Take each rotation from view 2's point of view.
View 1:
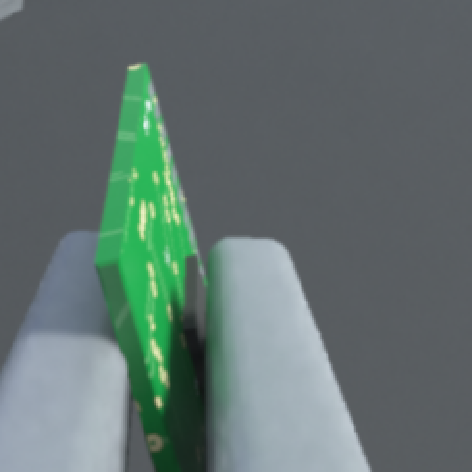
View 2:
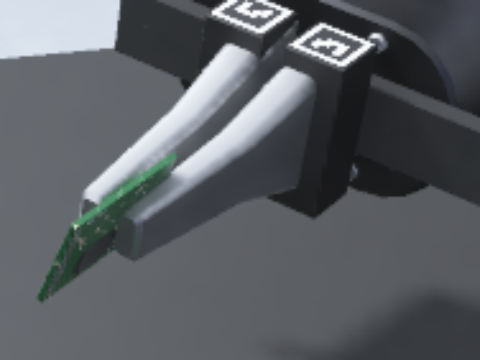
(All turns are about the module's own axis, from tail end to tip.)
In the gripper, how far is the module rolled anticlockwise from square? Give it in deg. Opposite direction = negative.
-16
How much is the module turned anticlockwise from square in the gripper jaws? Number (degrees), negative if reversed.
-16
